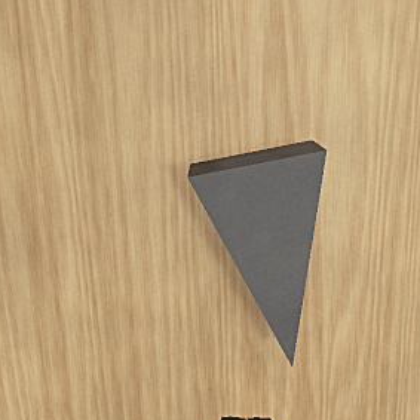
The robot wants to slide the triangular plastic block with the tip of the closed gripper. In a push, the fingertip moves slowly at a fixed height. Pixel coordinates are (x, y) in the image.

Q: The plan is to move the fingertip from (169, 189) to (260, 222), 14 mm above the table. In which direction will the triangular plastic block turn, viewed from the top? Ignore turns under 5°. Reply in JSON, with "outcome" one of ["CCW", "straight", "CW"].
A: {"outcome": "CW"}
